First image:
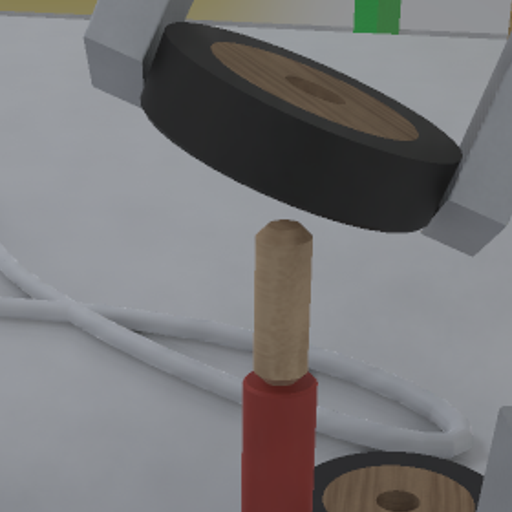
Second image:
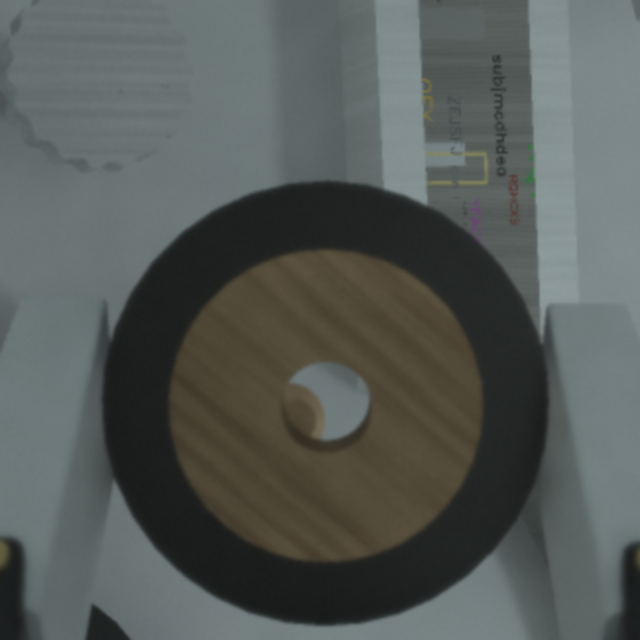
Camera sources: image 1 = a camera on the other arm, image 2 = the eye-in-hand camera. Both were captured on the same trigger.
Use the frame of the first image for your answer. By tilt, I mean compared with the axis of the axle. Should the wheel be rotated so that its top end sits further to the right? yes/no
no
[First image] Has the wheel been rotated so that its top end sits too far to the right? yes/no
yes
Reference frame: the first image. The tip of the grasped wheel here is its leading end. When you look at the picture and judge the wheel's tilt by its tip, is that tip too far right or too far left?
The tip is too far left.
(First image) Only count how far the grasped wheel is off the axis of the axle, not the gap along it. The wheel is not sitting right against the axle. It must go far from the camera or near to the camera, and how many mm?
Far from the camera, by 3.4 mm.
